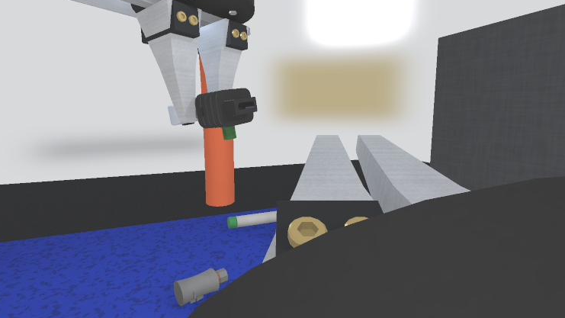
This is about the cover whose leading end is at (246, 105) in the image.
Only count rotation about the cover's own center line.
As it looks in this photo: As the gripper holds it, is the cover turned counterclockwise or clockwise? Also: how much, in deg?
8 degrees counterclockwise

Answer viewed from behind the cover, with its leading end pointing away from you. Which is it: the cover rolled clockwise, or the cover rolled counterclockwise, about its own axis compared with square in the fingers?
clockwise

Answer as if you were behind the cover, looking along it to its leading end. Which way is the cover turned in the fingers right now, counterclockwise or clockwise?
clockwise

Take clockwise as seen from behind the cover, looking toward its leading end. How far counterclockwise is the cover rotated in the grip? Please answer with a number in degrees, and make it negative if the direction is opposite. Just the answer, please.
-8
